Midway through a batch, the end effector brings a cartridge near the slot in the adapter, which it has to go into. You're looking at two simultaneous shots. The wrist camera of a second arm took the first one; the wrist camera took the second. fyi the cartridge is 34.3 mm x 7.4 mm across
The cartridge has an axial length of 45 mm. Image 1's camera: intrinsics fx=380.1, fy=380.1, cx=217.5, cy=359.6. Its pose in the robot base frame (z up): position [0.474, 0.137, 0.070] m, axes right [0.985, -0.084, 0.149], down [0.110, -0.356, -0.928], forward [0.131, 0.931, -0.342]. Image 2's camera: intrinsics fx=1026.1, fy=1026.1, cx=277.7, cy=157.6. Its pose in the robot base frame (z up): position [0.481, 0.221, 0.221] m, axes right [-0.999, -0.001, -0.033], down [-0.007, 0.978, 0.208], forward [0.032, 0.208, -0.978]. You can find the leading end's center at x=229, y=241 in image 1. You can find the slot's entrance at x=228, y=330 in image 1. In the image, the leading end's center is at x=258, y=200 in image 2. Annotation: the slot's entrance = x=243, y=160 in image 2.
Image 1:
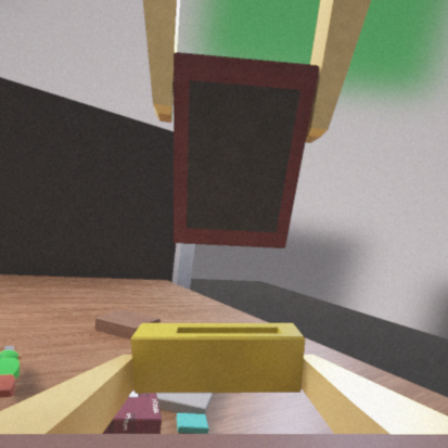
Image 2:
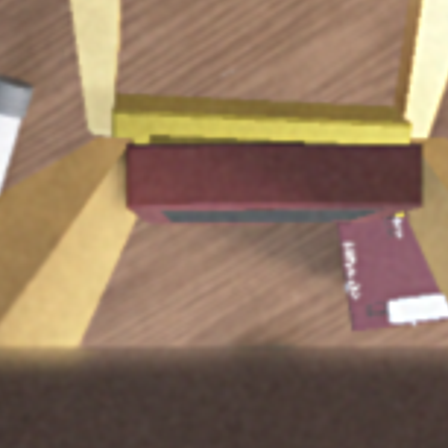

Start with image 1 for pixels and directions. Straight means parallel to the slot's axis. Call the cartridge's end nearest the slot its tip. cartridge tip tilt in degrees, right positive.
-4
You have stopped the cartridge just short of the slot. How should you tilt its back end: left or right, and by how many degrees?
Left, 4°
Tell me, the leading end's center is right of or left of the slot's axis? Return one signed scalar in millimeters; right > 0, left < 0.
-0.1
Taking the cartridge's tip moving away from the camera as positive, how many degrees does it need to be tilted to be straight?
-18°
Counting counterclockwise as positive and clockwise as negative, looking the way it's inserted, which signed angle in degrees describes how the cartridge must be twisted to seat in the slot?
-3°
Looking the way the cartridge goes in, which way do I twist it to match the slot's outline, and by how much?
Clockwise, 3°
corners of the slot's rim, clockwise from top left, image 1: x=177, y=327, x=278, y=326, x=282, y=333, x=175, y=333
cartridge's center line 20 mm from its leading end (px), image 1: x=235, y=172
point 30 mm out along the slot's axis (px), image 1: x=229, y=237
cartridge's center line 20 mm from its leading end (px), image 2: x=265, y=191
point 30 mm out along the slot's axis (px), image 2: x=258, y=202
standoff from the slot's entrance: 28.6 mm
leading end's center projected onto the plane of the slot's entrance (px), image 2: x=243, y=160
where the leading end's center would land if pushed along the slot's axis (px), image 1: x=228, y=330
